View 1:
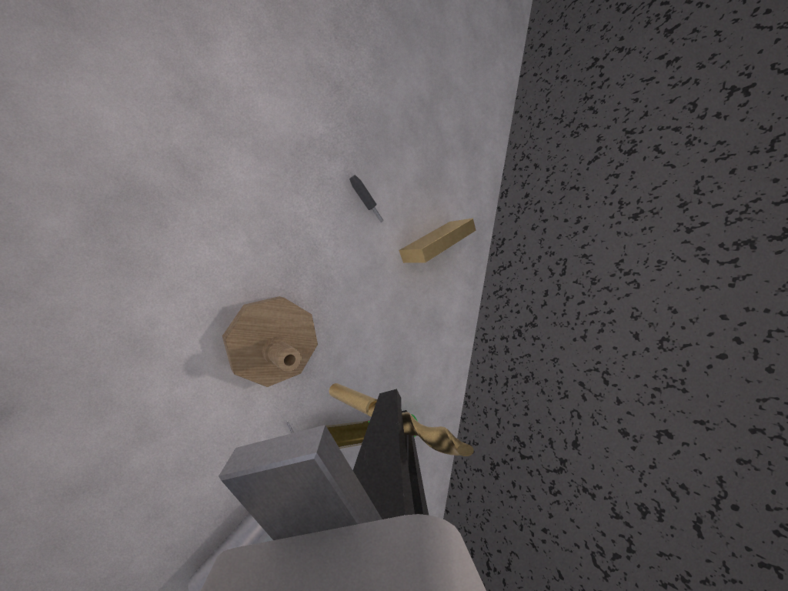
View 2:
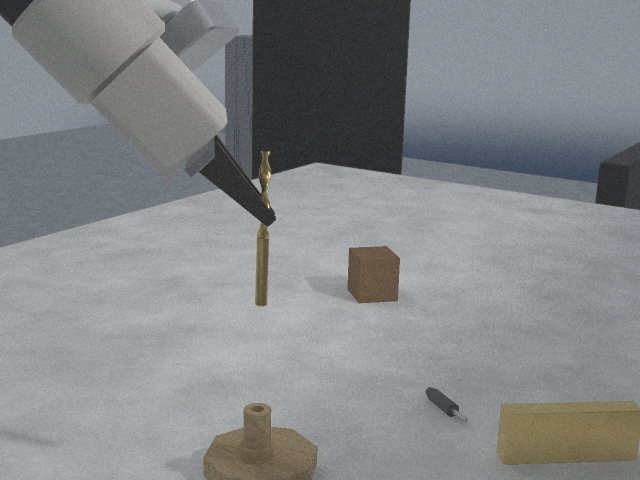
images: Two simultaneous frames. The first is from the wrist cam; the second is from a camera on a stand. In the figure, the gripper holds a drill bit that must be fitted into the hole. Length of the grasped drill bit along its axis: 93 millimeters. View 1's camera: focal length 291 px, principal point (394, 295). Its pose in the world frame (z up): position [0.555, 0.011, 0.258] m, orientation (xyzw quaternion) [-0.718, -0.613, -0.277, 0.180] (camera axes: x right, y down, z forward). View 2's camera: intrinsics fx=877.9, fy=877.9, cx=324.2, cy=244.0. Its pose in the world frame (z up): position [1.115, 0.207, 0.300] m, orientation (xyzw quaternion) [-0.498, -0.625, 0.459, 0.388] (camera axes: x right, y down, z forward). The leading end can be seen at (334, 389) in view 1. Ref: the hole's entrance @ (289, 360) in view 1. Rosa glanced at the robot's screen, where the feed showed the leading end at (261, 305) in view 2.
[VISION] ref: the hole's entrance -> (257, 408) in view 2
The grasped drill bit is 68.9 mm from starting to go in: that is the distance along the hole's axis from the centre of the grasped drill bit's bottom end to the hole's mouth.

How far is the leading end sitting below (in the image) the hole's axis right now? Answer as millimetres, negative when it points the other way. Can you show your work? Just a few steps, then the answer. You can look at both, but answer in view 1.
Leading end at (334, 389), hole at (289, 360)
Gap along the axis ≈ 68.9 mm
Pushed straight in, it lands at (291, 358)
Its miss has a component of 1.0 px up in the image
Scale that way ≈ 1.32 px/mm
Offset = 1.0 / 1.32 = 0.8 mm
=> -0.8
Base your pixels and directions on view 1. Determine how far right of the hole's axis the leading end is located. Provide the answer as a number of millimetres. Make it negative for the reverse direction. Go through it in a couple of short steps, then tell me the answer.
Leading end at (334, 389), hole at (289, 360)
Gap along the axis ≈ 68.9 mm
Pushed straight in, it lands at (291, 358)
Its miss has a component of 2.2 px right
Scale that way ≈ 1.39 px/mm
Offset = 2.2 / 1.39 = 1.6 mm
=> 1.6
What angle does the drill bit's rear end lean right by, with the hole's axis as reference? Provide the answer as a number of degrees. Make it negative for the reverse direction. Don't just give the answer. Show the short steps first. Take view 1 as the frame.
Leading end at (334, 389)
50 mm back along its center line: (384, 412)
If it were straight, that would be at (390, 430)
The difference has a component of 4.7 px left
At about 2.08 px/mm, that's 4.7 / 2.08 = 2.3 mm
Its rear end leans asin(2.3 / 50) = 3° that way, so its leading end points right
=> -3
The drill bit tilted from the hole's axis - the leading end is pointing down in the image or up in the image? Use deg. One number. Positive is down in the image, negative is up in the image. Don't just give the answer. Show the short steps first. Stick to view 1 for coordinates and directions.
Leading end at (334, 389)
50 mm back along its center line: (384, 412)
If it were straight, that would be at (390, 430)
The difference has a component of 18.2 px up in the image
At about 2.29 px/mm, that's 18.2 / 2.29 = 7.9 mm
Its rear end leans asin(7.9 / 50) = 9° that way, so its leading end points down in the image
=> 9
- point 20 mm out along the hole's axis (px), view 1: (299, 367)
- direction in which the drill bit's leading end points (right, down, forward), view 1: [-0.58, 0.07, 0.81]
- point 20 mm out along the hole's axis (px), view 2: (257, 379)
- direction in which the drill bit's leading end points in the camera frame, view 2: [-0.04, 0.99, 0.12]
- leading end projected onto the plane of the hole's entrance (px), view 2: (260, 408)
